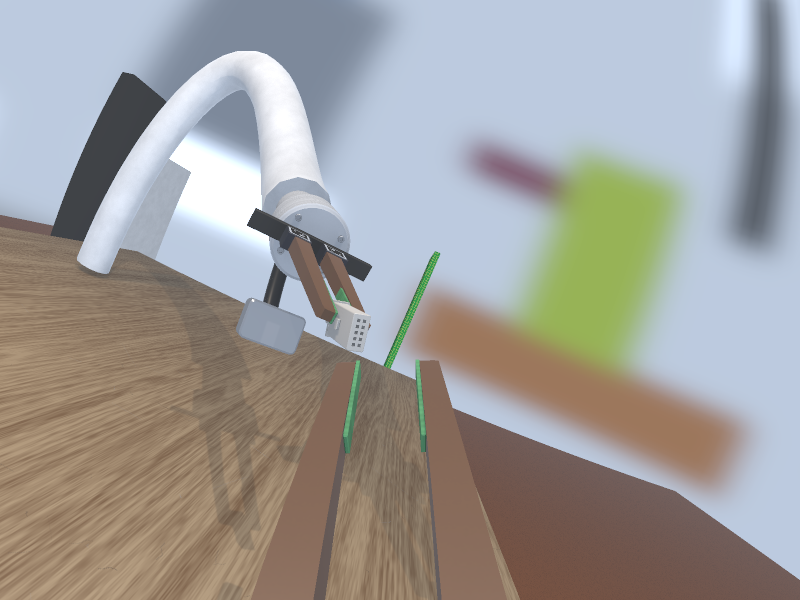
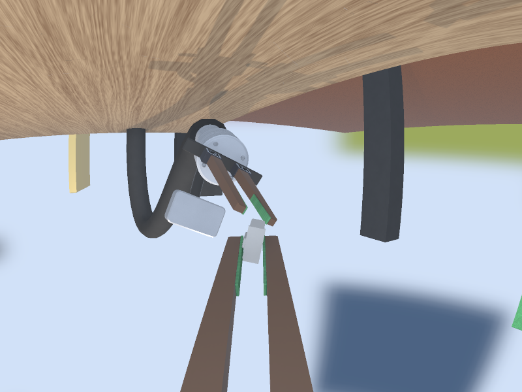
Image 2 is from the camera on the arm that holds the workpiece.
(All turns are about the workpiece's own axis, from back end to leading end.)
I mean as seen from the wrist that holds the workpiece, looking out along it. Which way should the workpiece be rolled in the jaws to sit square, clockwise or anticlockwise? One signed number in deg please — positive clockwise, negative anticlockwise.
-13
